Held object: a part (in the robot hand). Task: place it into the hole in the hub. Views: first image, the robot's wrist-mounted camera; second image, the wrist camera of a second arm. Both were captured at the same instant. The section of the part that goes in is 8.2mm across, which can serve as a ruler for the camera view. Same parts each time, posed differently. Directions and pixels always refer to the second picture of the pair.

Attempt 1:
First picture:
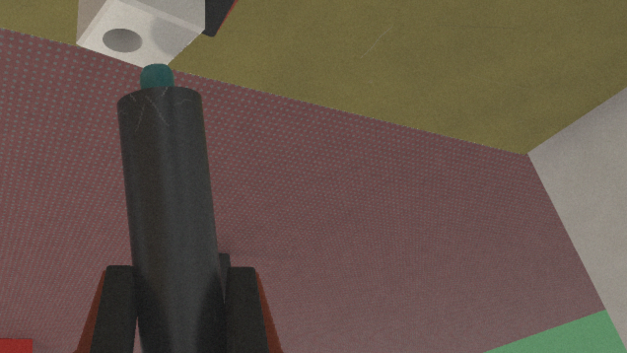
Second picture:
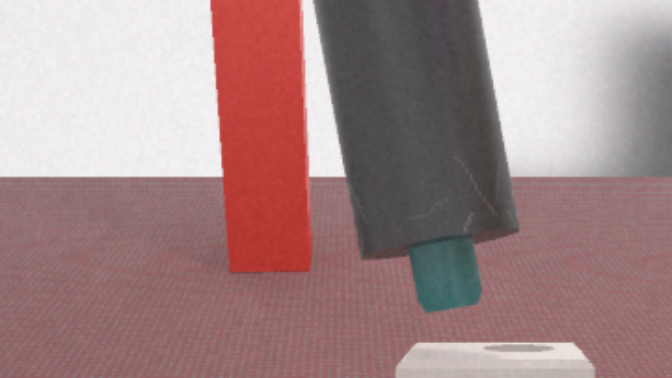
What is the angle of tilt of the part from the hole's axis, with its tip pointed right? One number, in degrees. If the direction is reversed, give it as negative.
10.3
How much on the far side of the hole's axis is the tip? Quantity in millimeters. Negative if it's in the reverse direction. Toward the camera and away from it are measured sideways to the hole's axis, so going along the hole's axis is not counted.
-1.0
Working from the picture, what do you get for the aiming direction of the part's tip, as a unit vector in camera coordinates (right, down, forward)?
[0.18, 0.98, 0.03]

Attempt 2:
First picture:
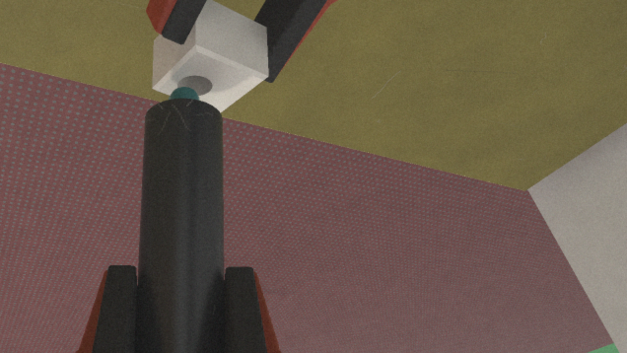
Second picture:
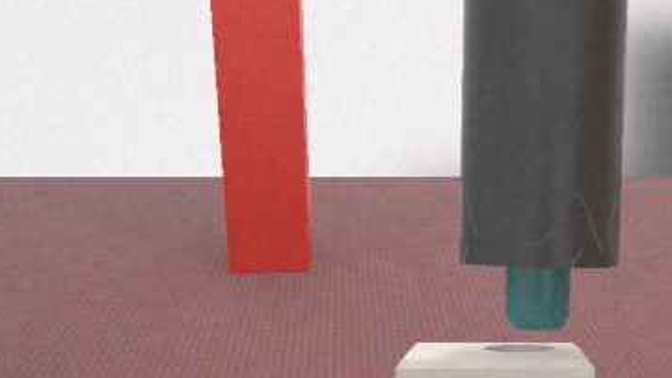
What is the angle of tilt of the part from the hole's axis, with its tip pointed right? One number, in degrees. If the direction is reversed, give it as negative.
-1.3
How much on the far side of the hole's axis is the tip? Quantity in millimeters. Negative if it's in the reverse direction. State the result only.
1.6
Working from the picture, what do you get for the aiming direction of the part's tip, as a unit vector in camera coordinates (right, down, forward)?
[-0.02, 0.99, 0.12]

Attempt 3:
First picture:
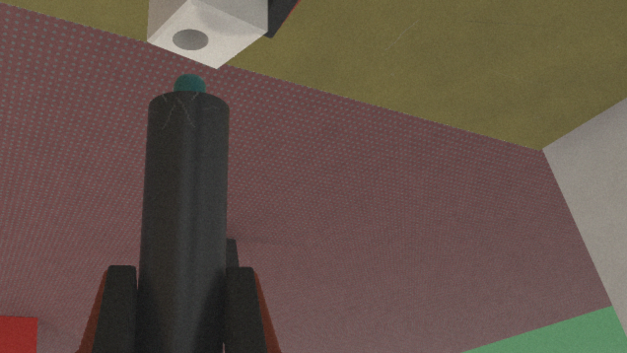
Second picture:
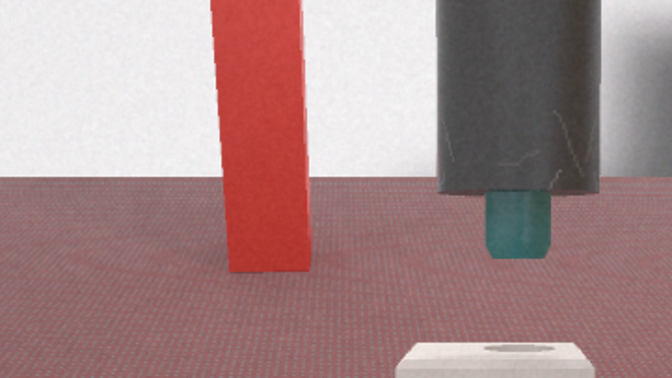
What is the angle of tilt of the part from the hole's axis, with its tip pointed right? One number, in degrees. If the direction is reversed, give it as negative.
0.0
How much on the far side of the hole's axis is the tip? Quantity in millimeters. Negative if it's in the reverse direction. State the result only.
-0.4
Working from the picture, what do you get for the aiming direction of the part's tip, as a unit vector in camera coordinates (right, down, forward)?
[0.00, 0.99, 0.10]

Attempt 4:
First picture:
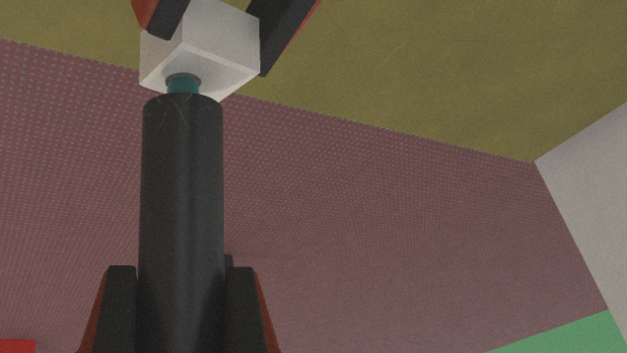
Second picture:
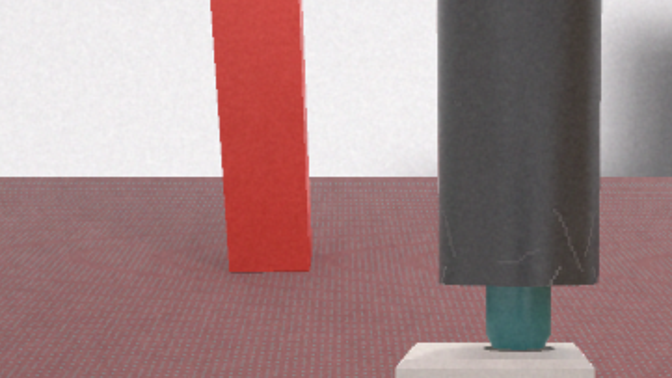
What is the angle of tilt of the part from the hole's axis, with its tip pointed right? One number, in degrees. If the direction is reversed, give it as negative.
0.0
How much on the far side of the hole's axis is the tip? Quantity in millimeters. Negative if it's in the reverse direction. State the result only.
0.1
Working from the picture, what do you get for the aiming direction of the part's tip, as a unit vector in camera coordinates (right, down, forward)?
[0.00, 0.99, 0.10]

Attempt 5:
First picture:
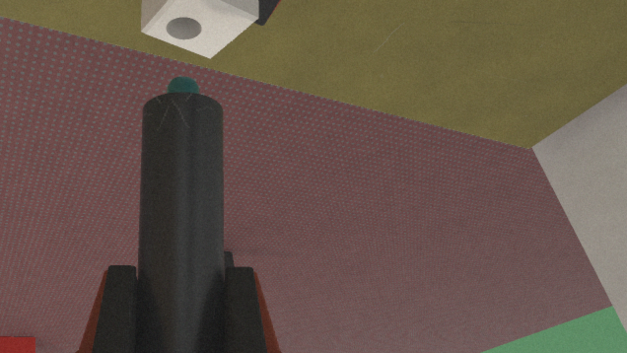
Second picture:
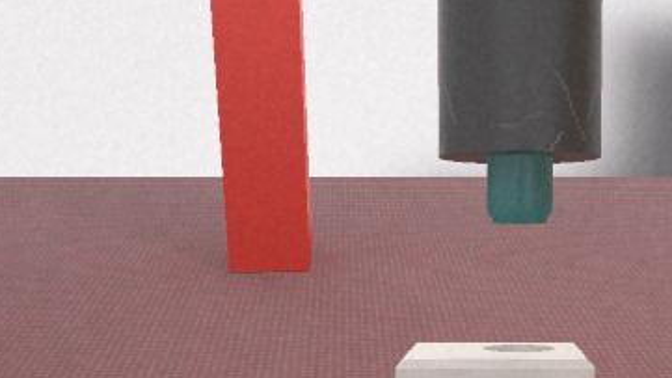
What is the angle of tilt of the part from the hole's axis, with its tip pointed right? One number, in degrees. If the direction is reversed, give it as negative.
0.0
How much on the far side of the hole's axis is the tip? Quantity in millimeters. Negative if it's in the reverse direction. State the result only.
0.0
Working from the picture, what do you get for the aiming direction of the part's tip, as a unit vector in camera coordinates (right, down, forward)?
[0.00, 0.99, 0.10]

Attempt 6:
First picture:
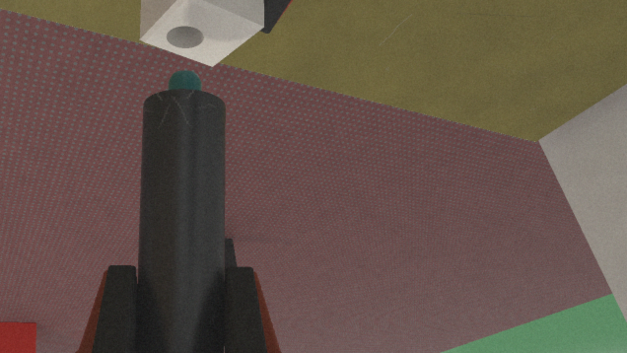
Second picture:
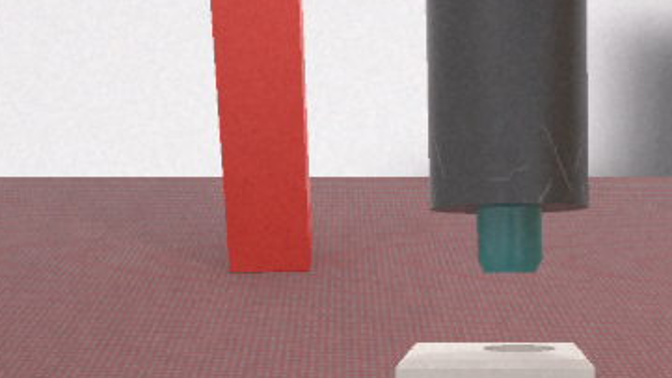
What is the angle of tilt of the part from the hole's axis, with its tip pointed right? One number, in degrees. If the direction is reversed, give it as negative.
0.9
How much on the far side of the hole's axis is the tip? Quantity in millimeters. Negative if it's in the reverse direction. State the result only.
1.6
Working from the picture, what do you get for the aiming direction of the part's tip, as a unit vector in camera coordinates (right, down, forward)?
[0.01, 1.00, 0.07]
